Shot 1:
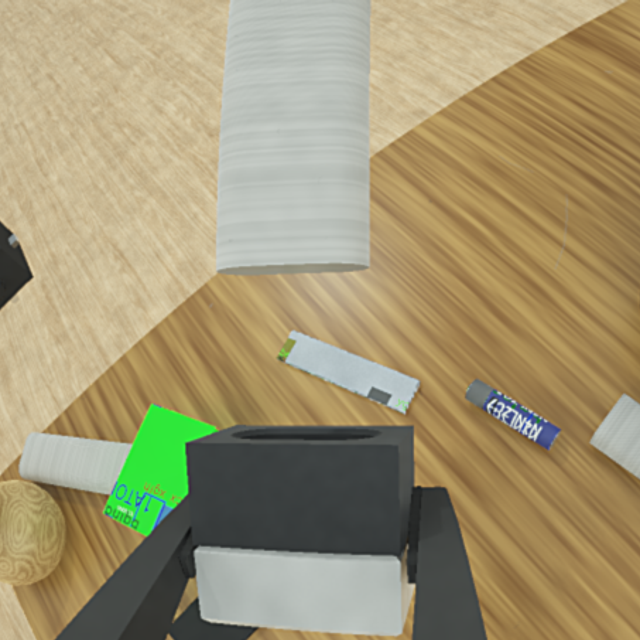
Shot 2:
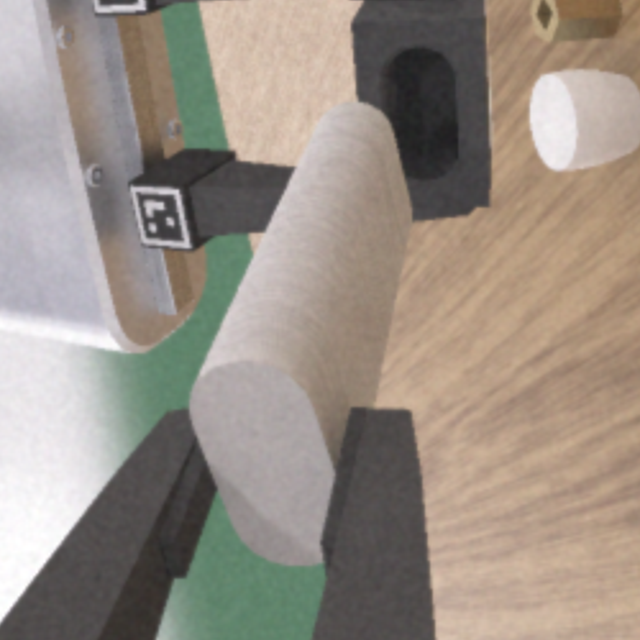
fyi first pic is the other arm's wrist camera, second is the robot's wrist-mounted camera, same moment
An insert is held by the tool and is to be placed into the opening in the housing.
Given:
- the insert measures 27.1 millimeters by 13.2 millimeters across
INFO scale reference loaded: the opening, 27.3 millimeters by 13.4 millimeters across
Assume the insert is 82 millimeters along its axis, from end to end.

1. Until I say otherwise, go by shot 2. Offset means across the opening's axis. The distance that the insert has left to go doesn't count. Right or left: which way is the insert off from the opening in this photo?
It's off to the left.

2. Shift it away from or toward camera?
Toward

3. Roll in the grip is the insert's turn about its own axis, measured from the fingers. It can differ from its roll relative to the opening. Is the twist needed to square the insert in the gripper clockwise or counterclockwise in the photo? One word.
clockwise

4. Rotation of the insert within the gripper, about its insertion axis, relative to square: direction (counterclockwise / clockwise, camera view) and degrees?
counterclockwise, 9°

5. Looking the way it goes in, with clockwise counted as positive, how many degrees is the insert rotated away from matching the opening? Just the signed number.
-9

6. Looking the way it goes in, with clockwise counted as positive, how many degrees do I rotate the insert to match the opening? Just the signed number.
+9
